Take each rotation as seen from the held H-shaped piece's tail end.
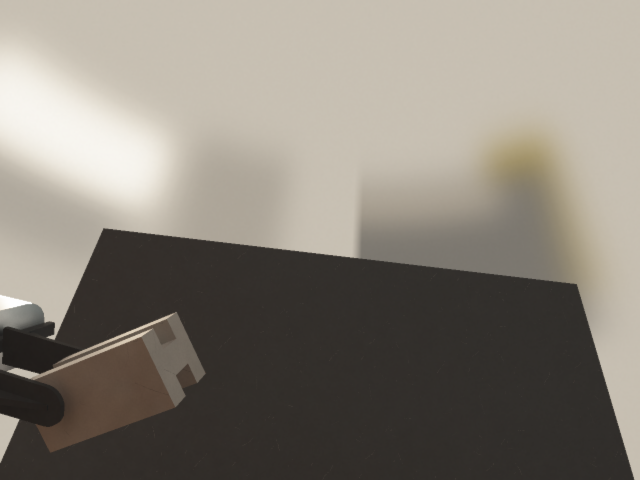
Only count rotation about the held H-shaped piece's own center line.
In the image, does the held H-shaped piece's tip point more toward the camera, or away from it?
Toward
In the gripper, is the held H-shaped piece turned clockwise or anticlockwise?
Clockwise
